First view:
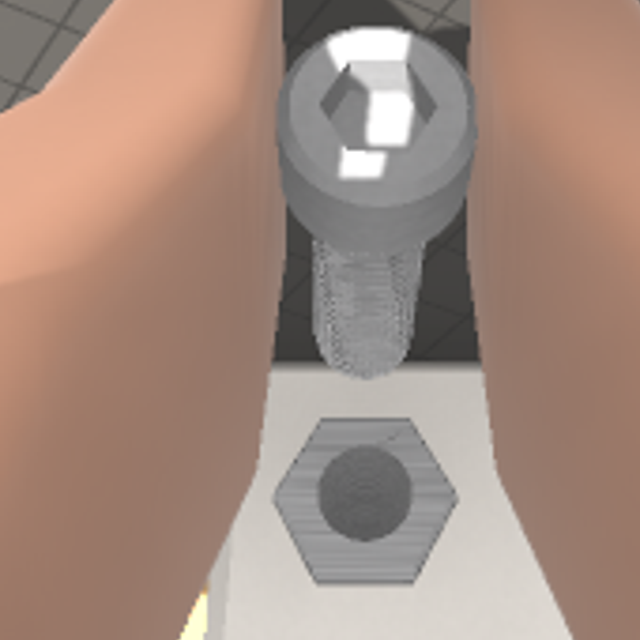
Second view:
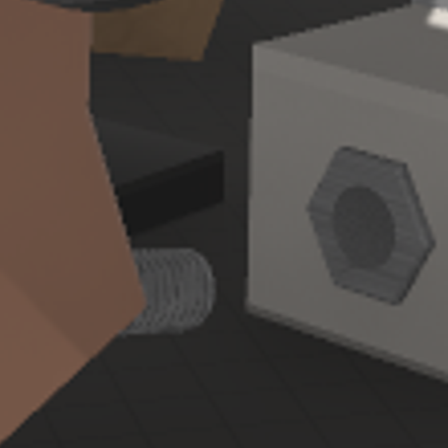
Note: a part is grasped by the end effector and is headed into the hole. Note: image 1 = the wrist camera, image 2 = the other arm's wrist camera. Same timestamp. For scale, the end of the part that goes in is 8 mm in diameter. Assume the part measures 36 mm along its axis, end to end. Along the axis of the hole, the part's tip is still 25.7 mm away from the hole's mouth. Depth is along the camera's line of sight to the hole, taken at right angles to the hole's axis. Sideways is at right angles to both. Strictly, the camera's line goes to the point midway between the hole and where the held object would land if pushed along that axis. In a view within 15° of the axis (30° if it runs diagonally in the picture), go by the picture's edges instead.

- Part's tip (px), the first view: (363, 332)
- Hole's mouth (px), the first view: (365, 492)
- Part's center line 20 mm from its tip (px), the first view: (370, 222)
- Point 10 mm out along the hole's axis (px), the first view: (364, 436)
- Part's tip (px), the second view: (188, 289)
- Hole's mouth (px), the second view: (363, 227)
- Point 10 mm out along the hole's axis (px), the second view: (298, 249)
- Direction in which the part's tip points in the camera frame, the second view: [0.66, 0.13, 0.73]
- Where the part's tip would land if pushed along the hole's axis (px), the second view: (363, 230)
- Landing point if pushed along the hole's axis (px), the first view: (364, 488)
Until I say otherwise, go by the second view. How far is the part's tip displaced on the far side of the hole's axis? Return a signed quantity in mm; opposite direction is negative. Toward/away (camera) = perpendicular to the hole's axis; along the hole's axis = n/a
0.1
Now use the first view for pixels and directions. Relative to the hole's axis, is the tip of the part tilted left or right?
Left
